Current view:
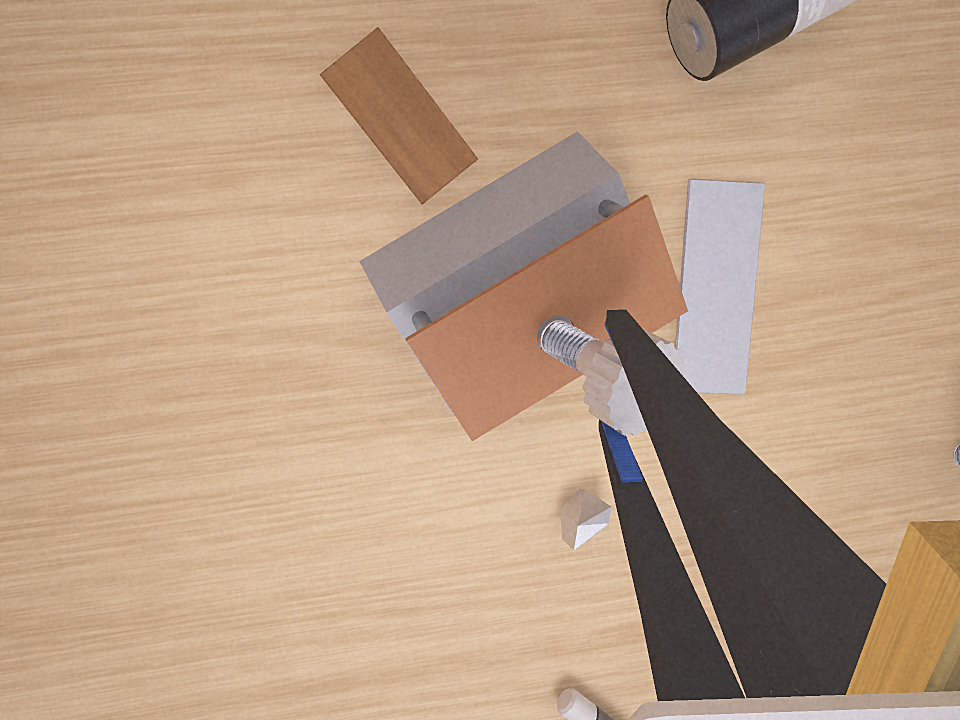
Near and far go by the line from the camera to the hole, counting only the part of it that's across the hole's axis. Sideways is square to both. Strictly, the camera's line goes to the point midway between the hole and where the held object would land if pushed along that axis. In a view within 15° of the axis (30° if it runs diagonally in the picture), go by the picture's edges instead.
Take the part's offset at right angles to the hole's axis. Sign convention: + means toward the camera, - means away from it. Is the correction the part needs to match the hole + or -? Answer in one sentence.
The correction is -.
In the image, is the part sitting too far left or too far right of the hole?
Left
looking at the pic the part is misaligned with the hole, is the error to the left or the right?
to the left
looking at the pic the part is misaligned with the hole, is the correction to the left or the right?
to the right
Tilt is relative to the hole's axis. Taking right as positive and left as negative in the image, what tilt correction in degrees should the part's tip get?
12°
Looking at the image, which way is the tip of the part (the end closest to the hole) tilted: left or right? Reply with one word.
left
